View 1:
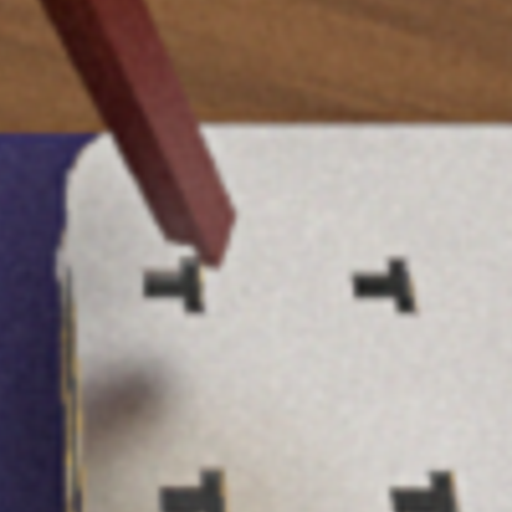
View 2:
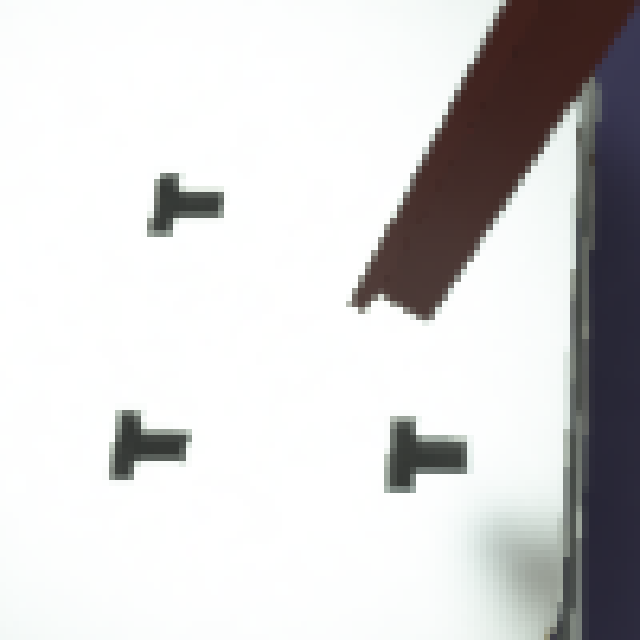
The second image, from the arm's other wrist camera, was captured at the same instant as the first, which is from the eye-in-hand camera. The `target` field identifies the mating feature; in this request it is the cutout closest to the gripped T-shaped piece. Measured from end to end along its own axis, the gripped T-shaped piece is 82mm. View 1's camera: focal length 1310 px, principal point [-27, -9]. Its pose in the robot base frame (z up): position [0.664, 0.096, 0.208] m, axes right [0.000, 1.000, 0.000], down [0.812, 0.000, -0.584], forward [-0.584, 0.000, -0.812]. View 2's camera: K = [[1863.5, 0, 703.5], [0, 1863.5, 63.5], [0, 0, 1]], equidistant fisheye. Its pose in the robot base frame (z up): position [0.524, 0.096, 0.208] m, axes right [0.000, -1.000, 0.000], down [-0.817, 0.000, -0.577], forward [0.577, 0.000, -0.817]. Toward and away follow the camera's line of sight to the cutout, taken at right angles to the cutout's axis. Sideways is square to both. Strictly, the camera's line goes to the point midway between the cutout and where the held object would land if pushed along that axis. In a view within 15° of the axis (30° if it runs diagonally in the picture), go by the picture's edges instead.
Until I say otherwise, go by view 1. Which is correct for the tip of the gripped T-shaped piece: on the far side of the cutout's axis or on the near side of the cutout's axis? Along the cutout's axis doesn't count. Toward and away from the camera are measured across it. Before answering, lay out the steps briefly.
View 1: lower end at [198, 236], cutout at [173, 284]
View 2: lower end at [400, 292], cutout at [427, 453]
Let g be the gap along the axis, d the offset away from view 1's camera, and s the offset to the right in view 1
s ≈ 1.2 mm
In view 1 it looks 6.1 mm out along the axis: 0.42 g + 0.91 d - 0.01 s = 6.1
In view 2 it looks 13.8 mm out along the axis: 0.42 g - 0.68 d + 0.61 s = 13.8
Solving: g = 24.0 mm, d = -4.4 mm
Answer: near side

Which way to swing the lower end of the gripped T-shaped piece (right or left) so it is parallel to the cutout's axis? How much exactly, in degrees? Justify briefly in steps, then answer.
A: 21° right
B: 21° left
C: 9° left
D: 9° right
Lower end at [198, 236]
30 mm back along its center line: [128, 92]
If it were straight, that would be at [242, 102]
The difference has a component of 111.6 px left
At about 10.39 px/mm, that's 111.6 / 10.39 = 10.7 mm
Its back end leans asin(10.7 / 30) = 21° that way, so its lower end points right
Answer: B

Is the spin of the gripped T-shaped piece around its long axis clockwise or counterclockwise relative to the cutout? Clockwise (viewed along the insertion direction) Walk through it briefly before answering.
Across its lower end, its midline runs from [169, 231] to [228, 242]
Matched to the cutout, that would run from [168, 241] to [229, 231]
So it's rolled about 22° clockwise
Answer: clockwise
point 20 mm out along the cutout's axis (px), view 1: [193, 217]
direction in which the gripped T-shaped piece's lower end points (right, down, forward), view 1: [0.35, 0.61, 0.71]
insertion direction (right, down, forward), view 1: [0.00, 0.58, 0.81]
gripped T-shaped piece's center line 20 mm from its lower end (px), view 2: [456, 196]
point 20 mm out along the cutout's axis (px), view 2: [398, 362]
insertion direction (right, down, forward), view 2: [0.00, 0.58, 0.82]
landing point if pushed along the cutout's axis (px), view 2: [435, 411]
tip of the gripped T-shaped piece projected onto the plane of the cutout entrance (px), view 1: [172, 317]

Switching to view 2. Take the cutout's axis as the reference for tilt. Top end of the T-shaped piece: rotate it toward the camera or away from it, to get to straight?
Away

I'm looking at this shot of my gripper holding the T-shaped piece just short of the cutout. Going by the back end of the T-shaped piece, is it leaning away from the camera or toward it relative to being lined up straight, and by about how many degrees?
Toward the camera, 12°
